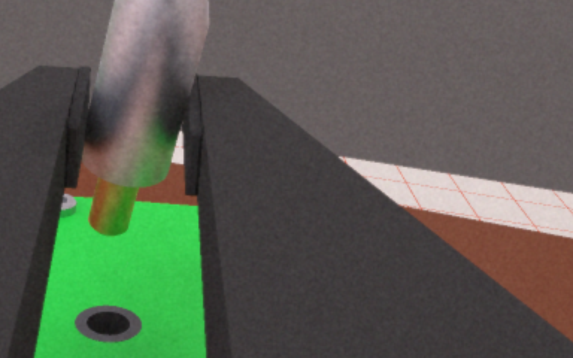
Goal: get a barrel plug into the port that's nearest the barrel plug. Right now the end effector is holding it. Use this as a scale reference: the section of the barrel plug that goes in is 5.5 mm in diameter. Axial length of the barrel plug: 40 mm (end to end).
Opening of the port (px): x=108, y=323
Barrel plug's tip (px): x=107, y=227
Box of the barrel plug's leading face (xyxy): [93, 218, 121, 236]
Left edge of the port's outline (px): x=86, y=322
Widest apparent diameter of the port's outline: 43 px
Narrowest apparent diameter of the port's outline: 24 px
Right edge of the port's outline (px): x=130, y=324
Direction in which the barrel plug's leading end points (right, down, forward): [-0.21, 0.88, 0.43]
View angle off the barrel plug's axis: 53.5°
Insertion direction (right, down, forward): [-0.06, 0.96, 0.28]
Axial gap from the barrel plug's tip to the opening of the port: 14 mm
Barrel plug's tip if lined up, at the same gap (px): x=113, y=229
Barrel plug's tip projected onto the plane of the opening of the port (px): x=101, y=321

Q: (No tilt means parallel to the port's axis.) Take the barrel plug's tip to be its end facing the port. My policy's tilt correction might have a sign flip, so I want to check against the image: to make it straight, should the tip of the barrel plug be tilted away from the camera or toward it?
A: The tip should be tilted toward the camera.

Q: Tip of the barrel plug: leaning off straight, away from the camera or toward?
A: Away

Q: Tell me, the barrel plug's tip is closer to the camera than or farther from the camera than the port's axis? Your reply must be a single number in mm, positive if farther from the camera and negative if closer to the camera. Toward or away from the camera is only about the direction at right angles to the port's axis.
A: 0

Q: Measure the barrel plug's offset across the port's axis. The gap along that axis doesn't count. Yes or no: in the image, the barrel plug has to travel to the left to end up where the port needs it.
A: No

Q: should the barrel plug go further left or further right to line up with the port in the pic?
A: further right

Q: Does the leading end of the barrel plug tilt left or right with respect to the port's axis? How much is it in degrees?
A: Left, 9.2°
